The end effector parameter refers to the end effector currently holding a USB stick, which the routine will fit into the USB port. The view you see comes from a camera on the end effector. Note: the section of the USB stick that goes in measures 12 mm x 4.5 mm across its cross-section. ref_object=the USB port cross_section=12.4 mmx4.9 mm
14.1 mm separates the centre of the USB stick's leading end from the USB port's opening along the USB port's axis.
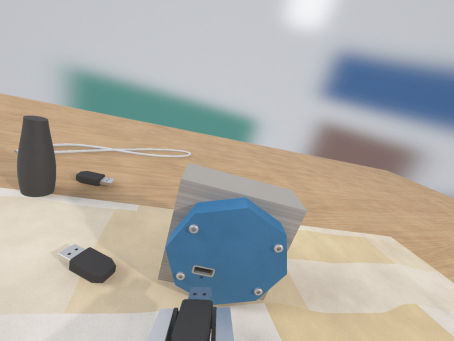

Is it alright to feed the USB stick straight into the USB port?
No. Tilt the USB stick's rear end 5° to the right and 10° further from the camera, pivoting on its tip. Roll it 16° clockwise, as seen from its rear end. Then guide it straight in.
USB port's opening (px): (203, 271)
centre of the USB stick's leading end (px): (201, 290)
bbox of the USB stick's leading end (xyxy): [191, 286, 211, 293]
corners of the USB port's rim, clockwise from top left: (194, 266), (213, 270), (211, 275), (193, 272)
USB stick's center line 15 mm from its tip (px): (196, 311)
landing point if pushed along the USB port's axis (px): (203, 271)
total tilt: 11°
